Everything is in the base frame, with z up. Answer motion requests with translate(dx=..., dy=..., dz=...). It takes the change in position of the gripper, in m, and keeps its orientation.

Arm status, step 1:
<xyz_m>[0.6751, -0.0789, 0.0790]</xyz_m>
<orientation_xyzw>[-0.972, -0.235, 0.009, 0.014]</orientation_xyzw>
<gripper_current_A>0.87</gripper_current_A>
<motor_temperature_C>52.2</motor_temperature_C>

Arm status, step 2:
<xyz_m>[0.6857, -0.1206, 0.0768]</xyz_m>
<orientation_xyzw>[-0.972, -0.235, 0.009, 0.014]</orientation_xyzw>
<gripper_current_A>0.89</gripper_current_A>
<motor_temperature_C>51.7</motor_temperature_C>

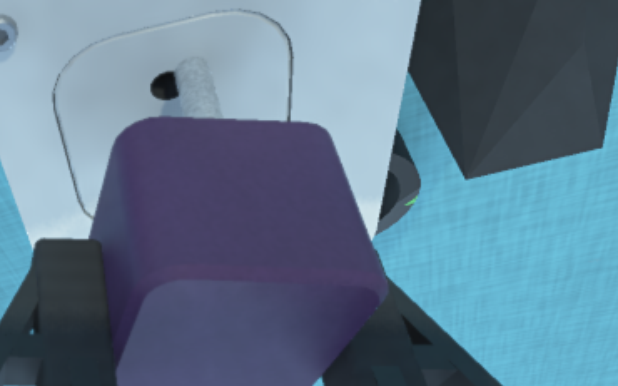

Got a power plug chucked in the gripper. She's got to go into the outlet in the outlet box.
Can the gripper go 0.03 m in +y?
translate(dx=0.0000, dy=0.0300, dz=0.0000)

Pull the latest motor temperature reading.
51.7 C

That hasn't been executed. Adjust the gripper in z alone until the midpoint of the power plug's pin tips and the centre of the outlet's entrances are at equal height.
translate(dx=0.0000, dy=0.0000, dz=-0.0001)

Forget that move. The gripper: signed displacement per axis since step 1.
[0.0106, -0.0417, -0.0022]
